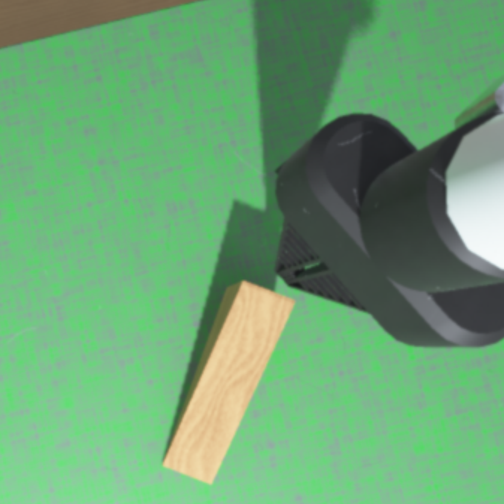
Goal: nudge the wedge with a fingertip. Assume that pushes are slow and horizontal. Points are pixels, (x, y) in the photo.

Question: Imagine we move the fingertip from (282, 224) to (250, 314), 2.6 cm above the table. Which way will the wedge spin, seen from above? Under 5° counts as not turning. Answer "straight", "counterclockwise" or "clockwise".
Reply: straight
